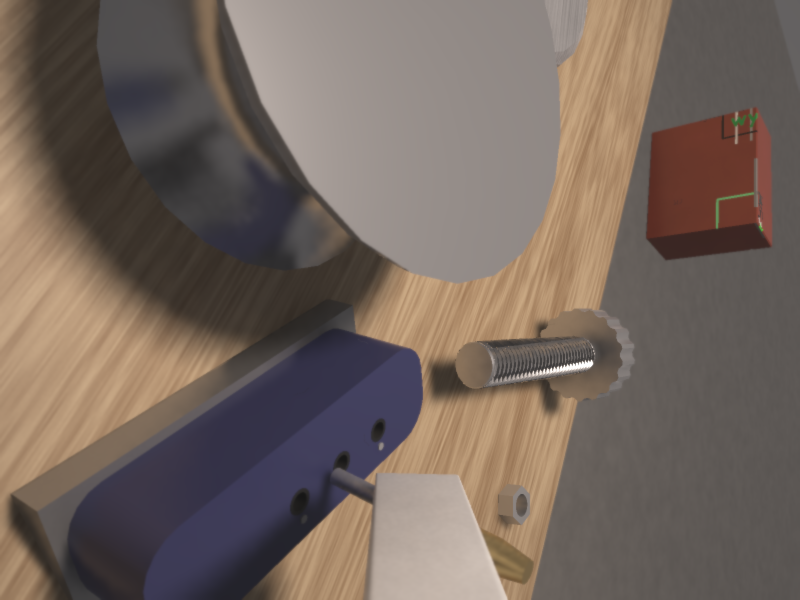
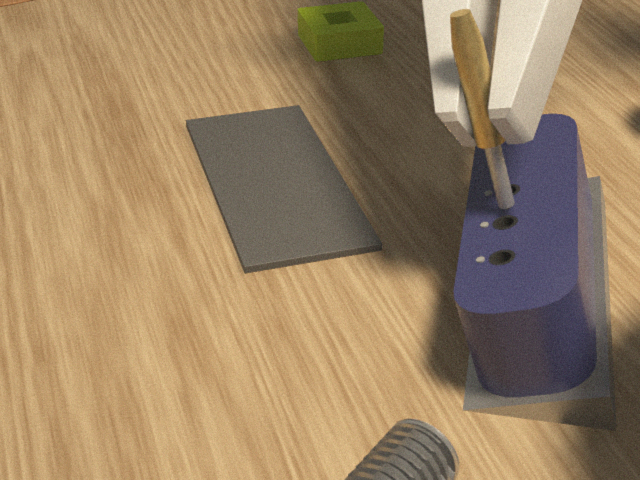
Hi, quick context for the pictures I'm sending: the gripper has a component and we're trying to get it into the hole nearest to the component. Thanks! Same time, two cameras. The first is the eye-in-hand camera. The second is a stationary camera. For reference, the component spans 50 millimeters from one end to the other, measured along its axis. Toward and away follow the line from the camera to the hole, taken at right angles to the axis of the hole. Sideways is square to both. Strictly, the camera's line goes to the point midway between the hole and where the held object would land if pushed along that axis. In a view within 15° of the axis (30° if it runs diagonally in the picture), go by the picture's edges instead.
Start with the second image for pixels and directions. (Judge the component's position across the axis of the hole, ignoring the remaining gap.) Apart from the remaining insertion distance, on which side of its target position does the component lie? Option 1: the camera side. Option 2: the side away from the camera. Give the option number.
2
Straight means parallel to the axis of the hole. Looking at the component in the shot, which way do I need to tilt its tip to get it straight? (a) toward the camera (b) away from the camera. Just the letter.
b
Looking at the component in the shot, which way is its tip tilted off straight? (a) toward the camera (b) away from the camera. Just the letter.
a
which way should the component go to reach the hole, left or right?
left
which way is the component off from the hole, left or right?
right
